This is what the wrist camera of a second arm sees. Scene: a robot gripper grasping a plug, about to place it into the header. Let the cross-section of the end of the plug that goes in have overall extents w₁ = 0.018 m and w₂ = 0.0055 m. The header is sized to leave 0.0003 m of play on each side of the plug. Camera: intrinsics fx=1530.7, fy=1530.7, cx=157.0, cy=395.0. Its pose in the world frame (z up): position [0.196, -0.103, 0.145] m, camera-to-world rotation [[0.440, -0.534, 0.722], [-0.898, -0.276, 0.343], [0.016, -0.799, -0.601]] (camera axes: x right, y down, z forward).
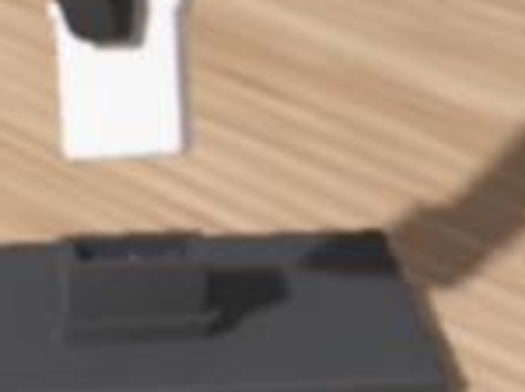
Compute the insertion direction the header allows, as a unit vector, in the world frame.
[0.00, 0.00, -1.00]

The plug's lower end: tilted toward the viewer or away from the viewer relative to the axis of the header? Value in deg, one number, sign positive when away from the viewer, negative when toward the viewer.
-29

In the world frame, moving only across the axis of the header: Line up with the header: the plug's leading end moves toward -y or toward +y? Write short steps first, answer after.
Move to the right ≈ 0.8 mm, along [0.45, -0.89, 0.00]
Move away from the viewer ≈ 11.7 mm, along [0.89, 0.45, 0.00]
y: 0.8 × -0.89 + 11.7 × 0.45 = 4.6 mm
Answer: +y

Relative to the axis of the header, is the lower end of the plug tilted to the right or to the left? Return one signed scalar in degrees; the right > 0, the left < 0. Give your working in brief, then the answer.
Lower end at (129, 154)
10 mm back along its center line: (125, 83)
If it were straight, that would be at (129, 90)
The difference has a component of 4.5 px to the left
At about 7.12 px/mm, that's 4.5 / 7.12 = 0.6 mm
Its back end leans asin(0.6 / 10) = 3° that way, so its lower end points to the right
Answer: 3

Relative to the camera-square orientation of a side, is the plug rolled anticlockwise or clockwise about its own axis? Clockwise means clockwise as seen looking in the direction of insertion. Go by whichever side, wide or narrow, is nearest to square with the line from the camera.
clockwise

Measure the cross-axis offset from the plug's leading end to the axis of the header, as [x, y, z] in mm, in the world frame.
[10.8, 4.5, 0.0]

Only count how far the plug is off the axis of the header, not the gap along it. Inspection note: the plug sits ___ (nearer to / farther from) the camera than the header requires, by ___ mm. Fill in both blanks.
Nearer to, 11.7 mm

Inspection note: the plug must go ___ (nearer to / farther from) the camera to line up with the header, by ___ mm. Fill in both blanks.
Farther from, 11.7 mm

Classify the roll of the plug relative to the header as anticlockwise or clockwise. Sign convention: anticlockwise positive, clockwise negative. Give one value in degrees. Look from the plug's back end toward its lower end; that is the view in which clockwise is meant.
-29

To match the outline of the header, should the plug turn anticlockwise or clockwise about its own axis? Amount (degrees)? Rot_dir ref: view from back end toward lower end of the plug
anticlockwise, 29 deg
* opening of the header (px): (134, 248)
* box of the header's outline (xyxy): [74, 236, 195, 260]
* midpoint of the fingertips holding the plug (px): (126, 43)
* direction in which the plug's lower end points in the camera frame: [0.05, 0.99, 0.13]

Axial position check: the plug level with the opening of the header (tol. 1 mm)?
no
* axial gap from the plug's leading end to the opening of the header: 22.7 mm
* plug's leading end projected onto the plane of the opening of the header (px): (128, 288)
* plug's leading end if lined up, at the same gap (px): (135, 117)
